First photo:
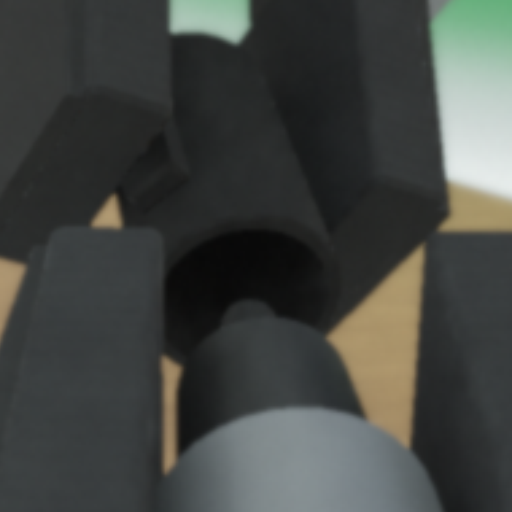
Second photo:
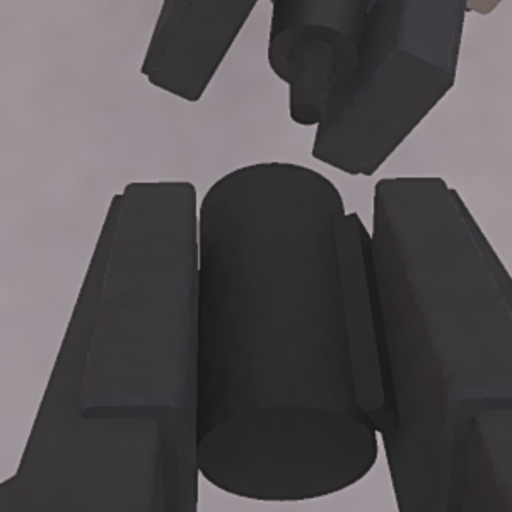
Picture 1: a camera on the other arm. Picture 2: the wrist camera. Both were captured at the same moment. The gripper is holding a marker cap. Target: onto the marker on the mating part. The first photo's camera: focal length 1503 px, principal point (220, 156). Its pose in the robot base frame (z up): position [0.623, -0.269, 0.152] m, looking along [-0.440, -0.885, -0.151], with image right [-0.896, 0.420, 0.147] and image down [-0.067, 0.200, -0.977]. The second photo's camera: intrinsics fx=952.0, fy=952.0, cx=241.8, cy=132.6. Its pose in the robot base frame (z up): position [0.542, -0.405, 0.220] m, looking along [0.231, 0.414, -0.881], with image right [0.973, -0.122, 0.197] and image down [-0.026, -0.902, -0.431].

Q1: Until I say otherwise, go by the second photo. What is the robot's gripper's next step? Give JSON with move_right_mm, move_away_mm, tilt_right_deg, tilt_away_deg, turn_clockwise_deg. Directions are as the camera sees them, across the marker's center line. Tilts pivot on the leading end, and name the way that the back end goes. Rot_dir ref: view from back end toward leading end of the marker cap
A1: {"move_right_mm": 2.3, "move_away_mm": -3.9, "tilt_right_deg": -9, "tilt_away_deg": 8, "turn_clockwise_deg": 0}

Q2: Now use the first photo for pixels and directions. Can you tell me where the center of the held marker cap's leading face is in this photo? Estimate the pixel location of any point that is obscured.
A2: (243, 300)

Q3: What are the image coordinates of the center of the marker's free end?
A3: (248, 323)

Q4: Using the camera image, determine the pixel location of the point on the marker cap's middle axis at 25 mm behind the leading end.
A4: (191, 132)

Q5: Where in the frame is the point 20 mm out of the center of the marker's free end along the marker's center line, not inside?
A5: (224, 204)

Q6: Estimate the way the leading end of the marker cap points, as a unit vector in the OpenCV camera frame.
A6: [0.18, 0.54, -0.82]

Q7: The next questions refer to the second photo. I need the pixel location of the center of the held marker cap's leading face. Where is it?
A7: (271, 212)

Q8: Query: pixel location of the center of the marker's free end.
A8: (305, 114)

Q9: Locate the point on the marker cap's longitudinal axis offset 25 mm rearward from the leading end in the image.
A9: (283, 411)

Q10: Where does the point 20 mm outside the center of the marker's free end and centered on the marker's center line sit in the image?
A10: (286, 257)

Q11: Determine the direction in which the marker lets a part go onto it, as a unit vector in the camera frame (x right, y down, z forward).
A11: [0.14, -0.75, 0.65]

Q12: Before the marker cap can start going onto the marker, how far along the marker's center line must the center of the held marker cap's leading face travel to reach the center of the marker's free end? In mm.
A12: 12 mm

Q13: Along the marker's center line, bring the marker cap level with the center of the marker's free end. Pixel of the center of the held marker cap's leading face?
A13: (283, 133)

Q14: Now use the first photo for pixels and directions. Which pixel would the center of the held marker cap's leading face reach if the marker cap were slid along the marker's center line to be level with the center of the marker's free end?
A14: (259, 379)
